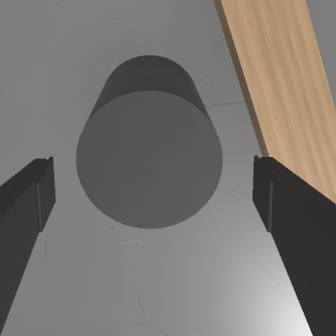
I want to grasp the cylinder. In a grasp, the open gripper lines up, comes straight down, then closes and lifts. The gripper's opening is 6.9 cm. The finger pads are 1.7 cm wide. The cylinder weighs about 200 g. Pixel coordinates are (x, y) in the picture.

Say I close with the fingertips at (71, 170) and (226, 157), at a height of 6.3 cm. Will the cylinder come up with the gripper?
Yes
